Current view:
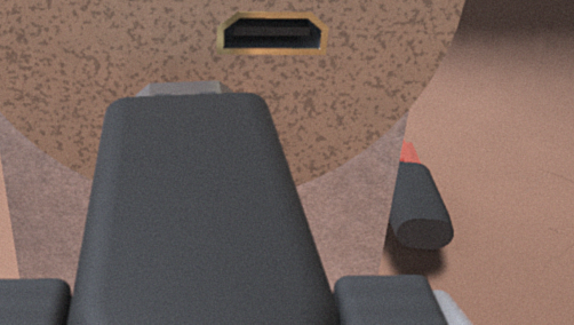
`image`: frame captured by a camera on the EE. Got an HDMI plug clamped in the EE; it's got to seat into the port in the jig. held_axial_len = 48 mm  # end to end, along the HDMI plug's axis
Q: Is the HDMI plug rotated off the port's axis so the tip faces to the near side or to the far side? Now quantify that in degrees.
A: Far side, 1 degree
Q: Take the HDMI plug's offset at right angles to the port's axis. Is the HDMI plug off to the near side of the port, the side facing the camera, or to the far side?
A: far
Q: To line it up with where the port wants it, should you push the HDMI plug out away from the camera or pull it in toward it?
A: Pull in
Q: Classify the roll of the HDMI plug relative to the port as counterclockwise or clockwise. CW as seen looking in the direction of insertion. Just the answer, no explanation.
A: Counterclockwise
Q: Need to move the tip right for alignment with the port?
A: Yes
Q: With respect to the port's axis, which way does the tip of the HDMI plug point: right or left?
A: Left
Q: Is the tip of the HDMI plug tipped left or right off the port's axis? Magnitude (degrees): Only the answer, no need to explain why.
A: Left, 3 degrees
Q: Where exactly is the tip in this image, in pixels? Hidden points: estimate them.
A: (184, 95)
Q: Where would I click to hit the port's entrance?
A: (272, 33)
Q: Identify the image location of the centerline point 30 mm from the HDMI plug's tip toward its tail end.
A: (196, 242)
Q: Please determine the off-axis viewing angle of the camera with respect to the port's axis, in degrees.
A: 24 degrees
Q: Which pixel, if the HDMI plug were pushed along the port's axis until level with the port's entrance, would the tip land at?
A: (185, 74)
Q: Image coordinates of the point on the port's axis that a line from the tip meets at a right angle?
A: (278, 51)
